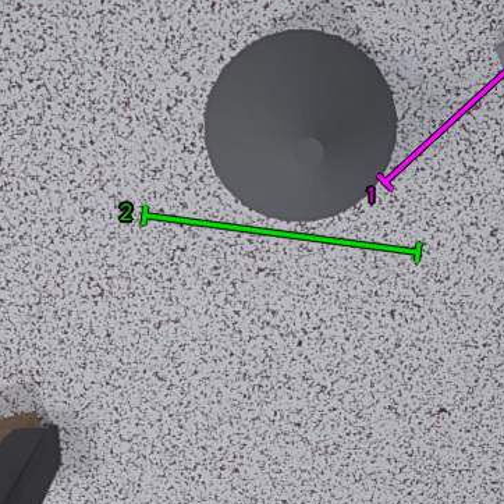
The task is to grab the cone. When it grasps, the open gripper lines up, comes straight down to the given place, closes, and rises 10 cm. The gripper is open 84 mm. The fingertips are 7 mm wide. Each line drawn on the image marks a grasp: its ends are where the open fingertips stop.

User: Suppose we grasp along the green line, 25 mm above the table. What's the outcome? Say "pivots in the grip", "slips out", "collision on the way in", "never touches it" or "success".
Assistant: never touches it
